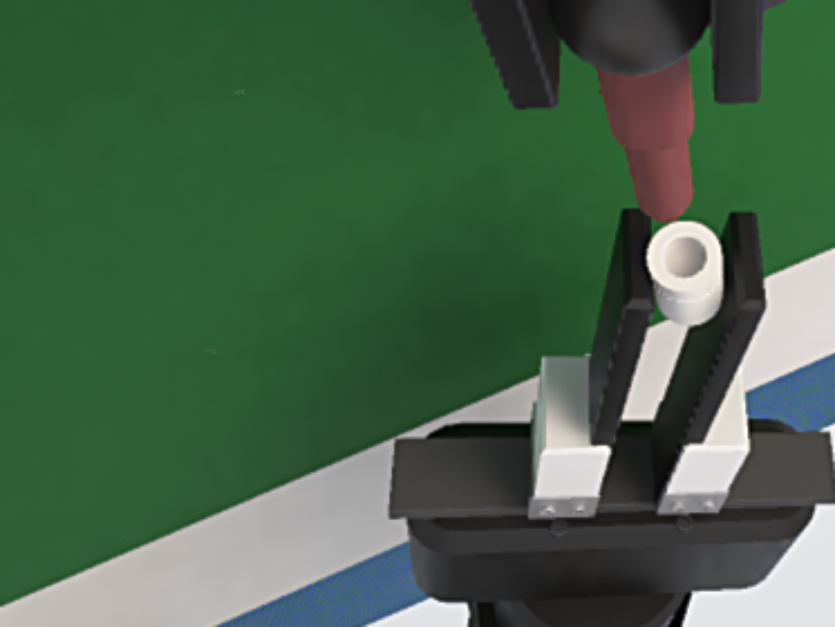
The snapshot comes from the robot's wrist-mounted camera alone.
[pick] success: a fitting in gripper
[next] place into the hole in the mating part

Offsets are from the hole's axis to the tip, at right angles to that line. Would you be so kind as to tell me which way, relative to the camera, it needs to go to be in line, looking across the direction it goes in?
Toward the camera
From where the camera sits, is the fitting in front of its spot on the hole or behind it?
behind
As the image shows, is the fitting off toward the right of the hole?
No
